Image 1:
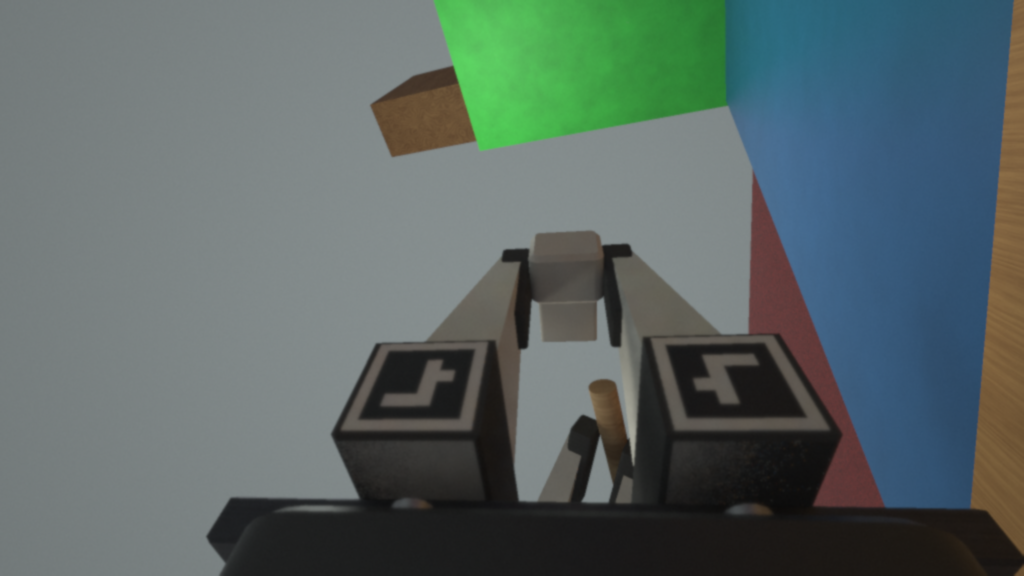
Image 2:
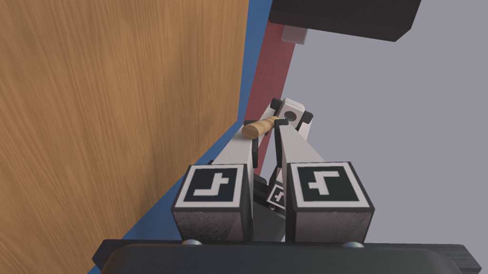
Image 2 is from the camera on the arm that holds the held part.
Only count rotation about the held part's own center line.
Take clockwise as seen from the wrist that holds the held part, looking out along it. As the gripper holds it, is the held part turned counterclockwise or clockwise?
clockwise
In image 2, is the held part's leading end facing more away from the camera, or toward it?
away
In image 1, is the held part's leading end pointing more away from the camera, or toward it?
toward
